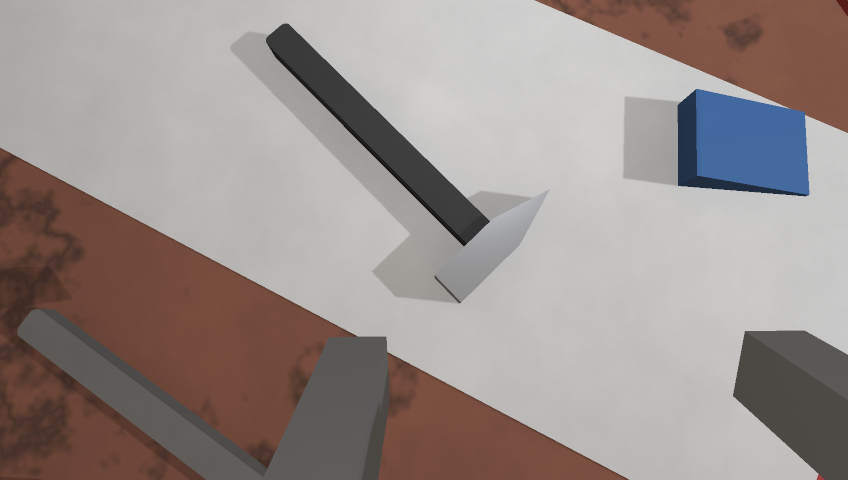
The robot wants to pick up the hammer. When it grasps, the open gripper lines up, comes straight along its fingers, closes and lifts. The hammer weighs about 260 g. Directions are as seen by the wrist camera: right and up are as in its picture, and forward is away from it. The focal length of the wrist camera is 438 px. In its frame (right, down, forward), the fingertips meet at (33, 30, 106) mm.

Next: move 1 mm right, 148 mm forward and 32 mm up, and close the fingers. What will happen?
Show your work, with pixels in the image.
Open fingertips: (410, 238) and (555, 236)
Their height above the table: 15 mm
Way in: clear.
The fingers overlap it by 11 mm from their tips.
They meet a corner or a slope.
That's too steep for friction to hold.
Answer: It slips out of the fingers as they lift.

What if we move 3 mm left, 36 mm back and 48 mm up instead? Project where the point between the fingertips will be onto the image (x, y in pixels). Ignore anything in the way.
(612, 127)

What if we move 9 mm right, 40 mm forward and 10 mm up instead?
(550, 299)

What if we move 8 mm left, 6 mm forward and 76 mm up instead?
(523, 60)

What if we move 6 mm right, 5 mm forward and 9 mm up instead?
(577, 322)
